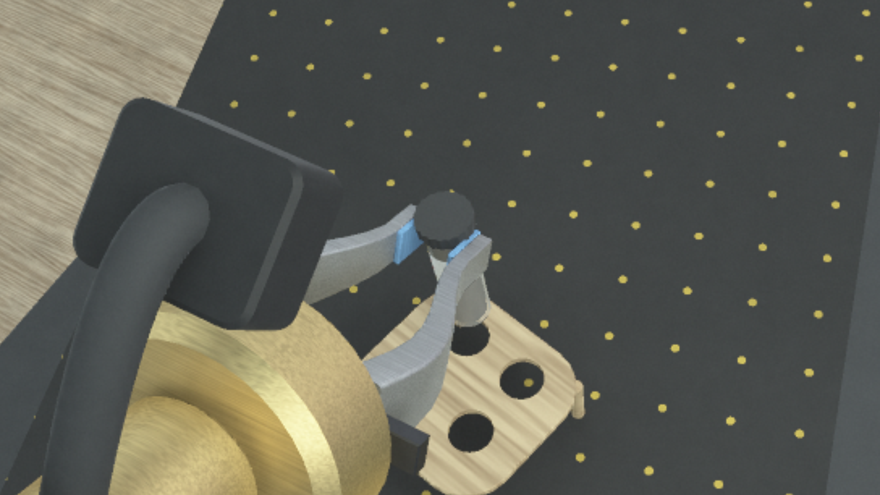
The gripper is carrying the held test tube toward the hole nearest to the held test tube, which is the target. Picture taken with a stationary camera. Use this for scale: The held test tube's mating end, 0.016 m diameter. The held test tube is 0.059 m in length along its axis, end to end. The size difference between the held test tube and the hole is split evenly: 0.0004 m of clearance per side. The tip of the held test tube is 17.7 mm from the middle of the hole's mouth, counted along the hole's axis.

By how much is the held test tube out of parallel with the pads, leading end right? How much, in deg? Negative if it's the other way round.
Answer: 4

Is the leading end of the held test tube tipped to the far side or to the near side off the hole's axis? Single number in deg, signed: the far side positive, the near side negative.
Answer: -3

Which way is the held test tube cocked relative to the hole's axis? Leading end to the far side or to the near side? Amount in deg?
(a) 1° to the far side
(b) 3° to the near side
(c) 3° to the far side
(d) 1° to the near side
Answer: b

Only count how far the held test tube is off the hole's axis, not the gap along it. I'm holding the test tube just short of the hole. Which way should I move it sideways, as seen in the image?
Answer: Left.

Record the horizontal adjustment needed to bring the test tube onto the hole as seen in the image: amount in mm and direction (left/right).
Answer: 2.7 mm left
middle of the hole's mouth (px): [467, 336]
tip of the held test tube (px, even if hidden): [469, 309]
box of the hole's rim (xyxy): [445, 316, 489, 356]
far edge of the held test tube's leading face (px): [465, 293]
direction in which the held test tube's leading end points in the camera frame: [0.06, 0.51, 0.86]
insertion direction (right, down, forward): [0.02, 0.48, 0.88]
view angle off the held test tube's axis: 33°
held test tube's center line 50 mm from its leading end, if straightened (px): [453, 235]
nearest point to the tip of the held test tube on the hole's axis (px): [462, 313]
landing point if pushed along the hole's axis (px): [474, 332]
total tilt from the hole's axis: 3°
